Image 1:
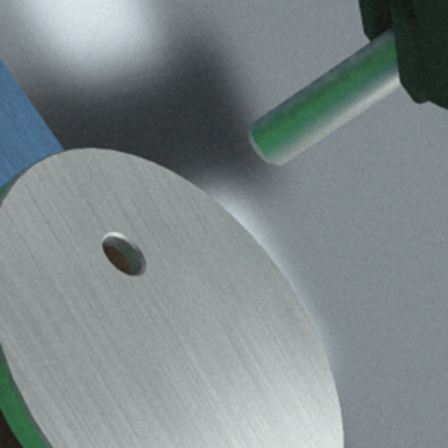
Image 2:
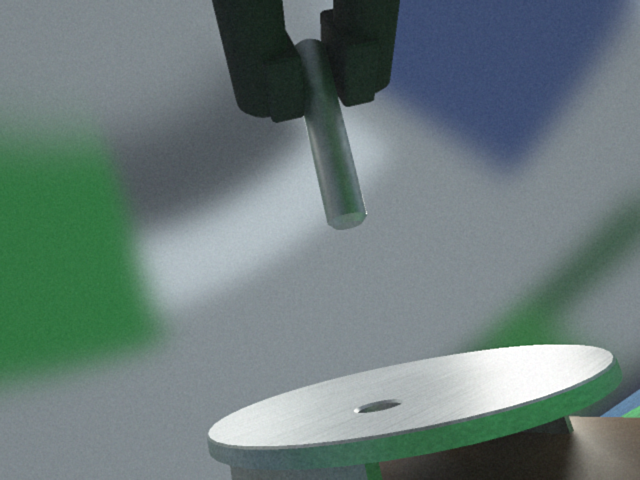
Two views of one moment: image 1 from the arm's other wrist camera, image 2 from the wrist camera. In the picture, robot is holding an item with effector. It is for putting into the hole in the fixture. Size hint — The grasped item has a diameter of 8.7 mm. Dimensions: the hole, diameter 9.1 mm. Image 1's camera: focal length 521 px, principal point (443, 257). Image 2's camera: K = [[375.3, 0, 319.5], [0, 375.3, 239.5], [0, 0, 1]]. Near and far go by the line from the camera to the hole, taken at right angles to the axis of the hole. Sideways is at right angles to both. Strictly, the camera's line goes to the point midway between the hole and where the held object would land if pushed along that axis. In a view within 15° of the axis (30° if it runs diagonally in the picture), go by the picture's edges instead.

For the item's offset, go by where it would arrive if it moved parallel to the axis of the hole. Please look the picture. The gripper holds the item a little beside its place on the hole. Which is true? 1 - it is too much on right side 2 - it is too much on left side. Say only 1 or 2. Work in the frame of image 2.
1
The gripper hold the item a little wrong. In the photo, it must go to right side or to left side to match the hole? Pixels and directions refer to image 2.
Left side
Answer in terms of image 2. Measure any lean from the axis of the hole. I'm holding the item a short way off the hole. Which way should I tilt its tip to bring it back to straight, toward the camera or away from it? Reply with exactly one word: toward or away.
toward
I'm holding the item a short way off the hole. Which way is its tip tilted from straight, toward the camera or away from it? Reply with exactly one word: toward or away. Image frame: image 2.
away
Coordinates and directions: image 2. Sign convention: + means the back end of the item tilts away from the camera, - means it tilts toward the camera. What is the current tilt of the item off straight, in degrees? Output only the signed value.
-2
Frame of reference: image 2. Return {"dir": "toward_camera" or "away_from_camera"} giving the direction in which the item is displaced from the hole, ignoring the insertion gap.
{"dir": "toward_camera"}
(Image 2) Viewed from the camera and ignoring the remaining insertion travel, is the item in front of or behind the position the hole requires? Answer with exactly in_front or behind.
in_front
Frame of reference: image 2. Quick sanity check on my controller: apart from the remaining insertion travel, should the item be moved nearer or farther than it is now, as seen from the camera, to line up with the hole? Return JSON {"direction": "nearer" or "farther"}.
{"direction": "farther"}
